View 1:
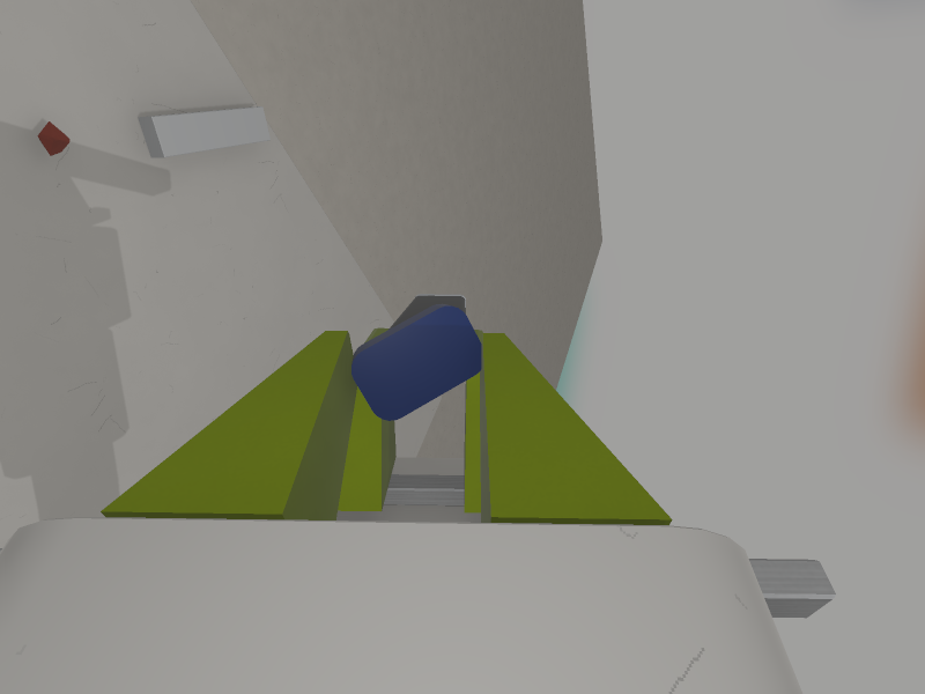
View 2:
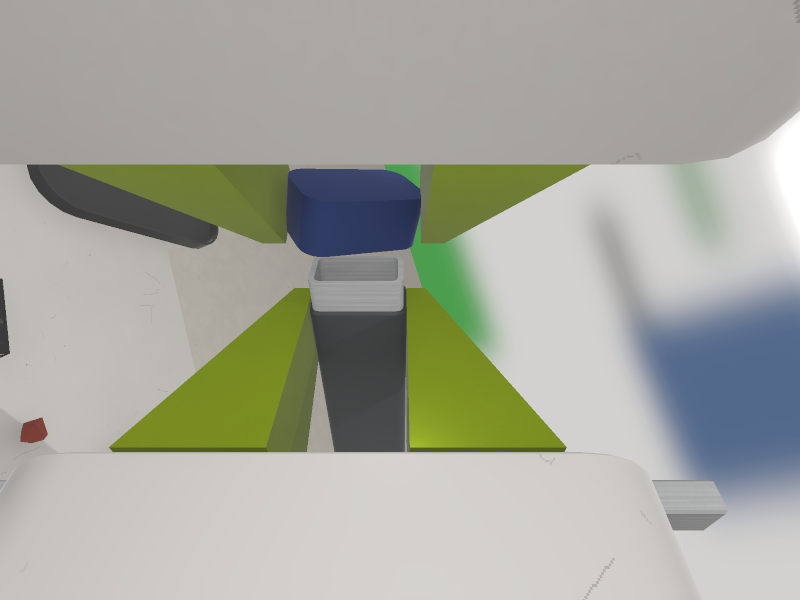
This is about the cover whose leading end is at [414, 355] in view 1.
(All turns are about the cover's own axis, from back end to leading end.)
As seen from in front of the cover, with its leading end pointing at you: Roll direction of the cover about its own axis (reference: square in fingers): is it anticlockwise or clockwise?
clockwise

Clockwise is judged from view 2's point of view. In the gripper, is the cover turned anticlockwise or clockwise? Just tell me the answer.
anticlockwise
